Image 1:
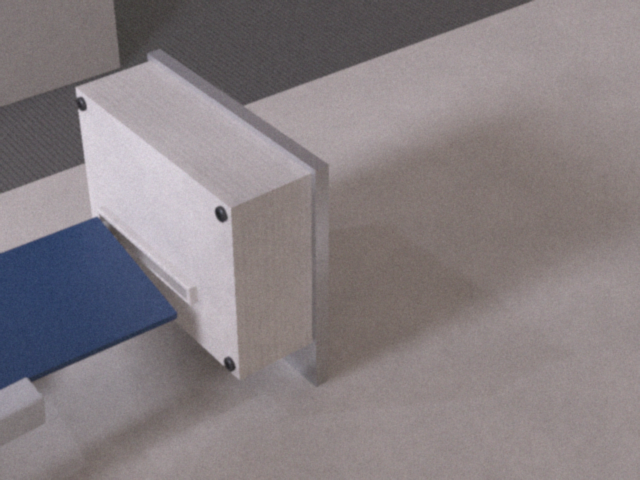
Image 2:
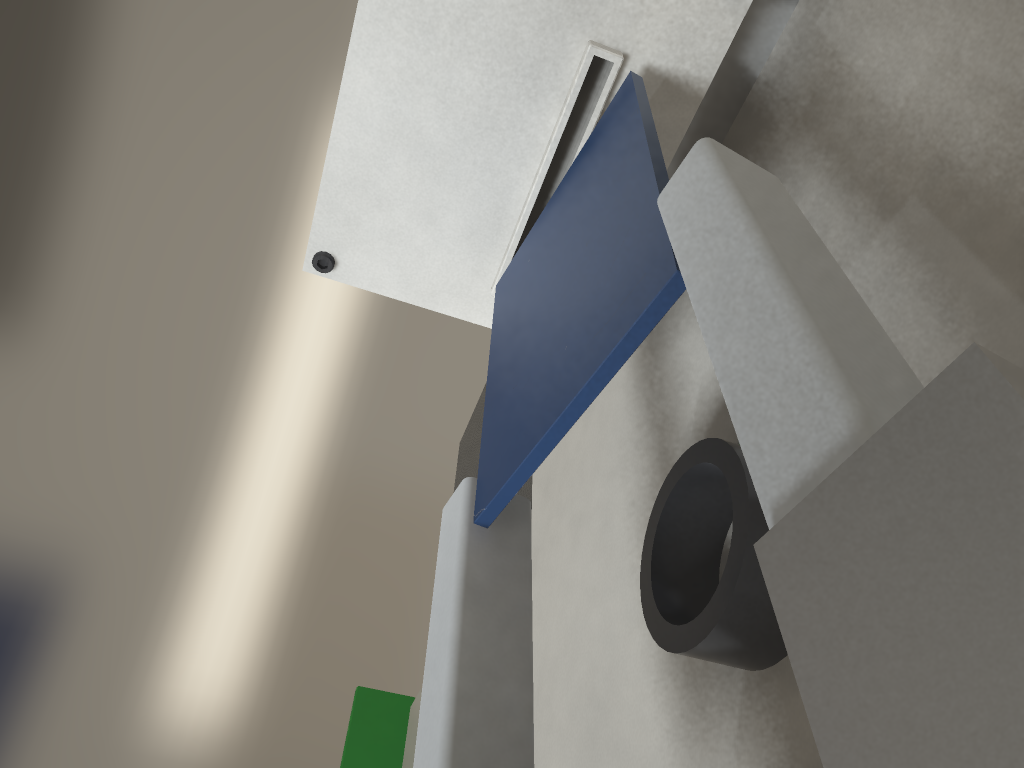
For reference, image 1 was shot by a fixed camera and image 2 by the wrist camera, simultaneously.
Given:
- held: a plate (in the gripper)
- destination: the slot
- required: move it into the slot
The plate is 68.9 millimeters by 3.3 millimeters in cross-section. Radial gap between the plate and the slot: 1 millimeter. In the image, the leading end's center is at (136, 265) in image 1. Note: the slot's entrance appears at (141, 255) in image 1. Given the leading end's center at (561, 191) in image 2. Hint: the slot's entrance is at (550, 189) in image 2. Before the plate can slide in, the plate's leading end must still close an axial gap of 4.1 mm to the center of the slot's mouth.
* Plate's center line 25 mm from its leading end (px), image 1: (84, 286)
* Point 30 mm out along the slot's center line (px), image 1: (80, 281)
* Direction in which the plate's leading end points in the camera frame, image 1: [0.81, -0.35, 0.47]
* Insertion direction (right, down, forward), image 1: [0.79, -0.37, 0.50]
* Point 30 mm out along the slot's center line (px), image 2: (552, 242)
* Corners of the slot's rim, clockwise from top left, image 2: (594, 54), (614, 62), (515, 298), (498, 292)
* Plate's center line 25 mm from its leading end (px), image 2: (563, 239)
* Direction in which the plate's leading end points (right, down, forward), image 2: [0.04, -0.66, 0.75]
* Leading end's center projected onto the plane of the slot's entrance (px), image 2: (561, 185)
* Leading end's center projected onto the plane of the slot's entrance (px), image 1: (144, 261)
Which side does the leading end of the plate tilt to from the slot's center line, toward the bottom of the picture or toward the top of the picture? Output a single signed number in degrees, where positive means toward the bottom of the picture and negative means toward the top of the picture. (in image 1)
2
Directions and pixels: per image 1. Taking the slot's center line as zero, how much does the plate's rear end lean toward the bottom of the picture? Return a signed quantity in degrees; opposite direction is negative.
-2
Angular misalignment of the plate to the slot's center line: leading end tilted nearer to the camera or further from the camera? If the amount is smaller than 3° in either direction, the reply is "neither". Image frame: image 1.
neither
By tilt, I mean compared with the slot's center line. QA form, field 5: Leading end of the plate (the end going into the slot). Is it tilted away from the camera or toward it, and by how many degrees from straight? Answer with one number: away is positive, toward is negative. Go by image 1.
-2°
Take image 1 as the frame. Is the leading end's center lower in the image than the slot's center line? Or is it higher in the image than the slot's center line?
Lower
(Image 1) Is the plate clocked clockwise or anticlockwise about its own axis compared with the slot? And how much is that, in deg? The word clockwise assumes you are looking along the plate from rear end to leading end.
9° clockwise
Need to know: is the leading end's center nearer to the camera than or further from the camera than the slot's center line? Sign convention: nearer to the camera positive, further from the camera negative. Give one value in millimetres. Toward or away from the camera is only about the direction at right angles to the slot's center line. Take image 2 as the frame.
1.0
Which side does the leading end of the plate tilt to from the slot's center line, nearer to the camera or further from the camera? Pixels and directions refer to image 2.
Nearer
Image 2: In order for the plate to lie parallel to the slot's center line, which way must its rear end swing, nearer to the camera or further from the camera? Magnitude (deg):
2° nearer
